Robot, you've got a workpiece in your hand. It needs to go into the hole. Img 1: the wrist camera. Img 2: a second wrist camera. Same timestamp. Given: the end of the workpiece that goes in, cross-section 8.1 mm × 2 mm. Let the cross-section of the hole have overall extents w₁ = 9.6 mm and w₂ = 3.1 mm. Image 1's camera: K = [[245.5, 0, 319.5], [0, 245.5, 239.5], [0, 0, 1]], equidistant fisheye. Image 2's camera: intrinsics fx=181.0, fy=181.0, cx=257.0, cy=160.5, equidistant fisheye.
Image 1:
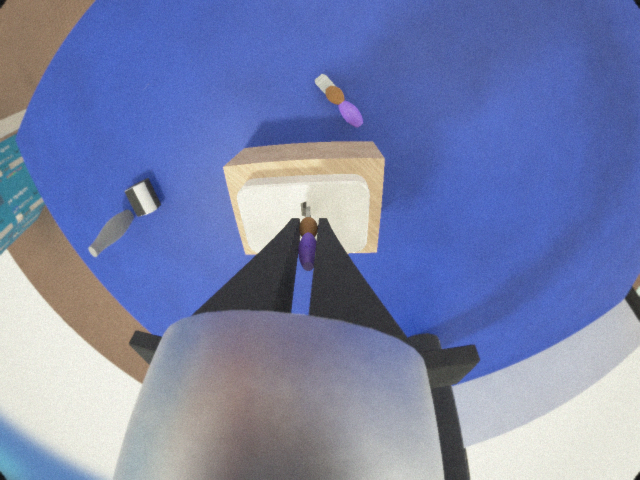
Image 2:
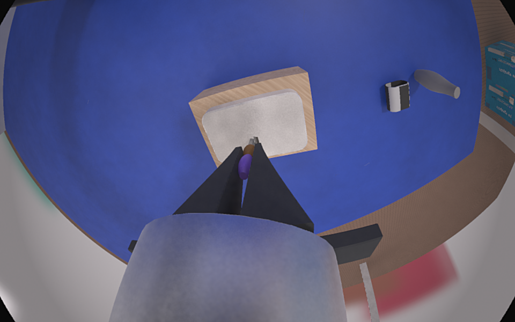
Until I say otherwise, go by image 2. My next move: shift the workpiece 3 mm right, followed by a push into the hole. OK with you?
No. Swing the workpiece's rear end 5° right and 3° away from the camera, pivoting on its tip. Then make that move, and slide it straight in.
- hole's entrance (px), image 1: [303, 209]
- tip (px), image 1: [308, 210]
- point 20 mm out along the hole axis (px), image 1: [300, 231]
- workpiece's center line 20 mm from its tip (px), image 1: [308, 235]
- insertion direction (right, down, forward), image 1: [0.04, -0.59, 0.81]
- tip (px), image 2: [253, 141]
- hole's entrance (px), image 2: [257, 141]
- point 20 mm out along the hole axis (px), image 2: [255, 158]
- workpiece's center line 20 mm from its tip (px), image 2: [249, 156]
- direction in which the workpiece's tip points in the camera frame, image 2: [0.11, -0.54, 0.84]
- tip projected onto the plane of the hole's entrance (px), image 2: [253, 141]
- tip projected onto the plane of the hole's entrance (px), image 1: [308, 210]
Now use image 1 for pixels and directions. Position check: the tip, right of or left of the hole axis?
right
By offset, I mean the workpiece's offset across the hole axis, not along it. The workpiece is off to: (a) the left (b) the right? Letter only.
b
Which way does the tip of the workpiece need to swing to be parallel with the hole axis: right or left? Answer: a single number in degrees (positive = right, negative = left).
4
